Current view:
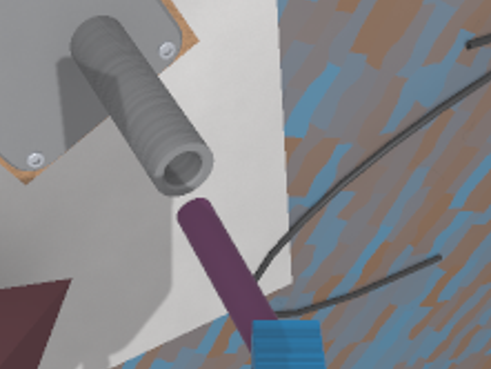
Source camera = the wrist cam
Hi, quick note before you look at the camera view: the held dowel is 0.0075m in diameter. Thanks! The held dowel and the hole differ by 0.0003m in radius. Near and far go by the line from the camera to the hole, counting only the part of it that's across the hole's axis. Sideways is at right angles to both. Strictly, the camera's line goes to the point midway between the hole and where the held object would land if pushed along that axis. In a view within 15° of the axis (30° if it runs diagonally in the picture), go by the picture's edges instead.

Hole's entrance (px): (184, 170)
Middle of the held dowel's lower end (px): (193, 211)
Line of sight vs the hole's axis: 48°
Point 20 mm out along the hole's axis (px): (231, 239)
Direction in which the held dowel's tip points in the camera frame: [-0.41, -0.79, 0.45]
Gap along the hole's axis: 4.8 mm
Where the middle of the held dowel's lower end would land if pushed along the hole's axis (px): (183, 196)
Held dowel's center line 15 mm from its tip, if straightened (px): (228, 263)
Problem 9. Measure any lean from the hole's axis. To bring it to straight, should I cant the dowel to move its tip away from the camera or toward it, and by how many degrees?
Tip away from the camera, 3°
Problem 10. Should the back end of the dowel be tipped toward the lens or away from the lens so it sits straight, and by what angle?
Toward the lens, 3°
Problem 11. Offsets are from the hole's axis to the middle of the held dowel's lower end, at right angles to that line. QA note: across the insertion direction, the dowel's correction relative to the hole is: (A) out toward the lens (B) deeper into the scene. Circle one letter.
A
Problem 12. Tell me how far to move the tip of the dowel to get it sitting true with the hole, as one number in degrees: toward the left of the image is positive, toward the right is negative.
3°
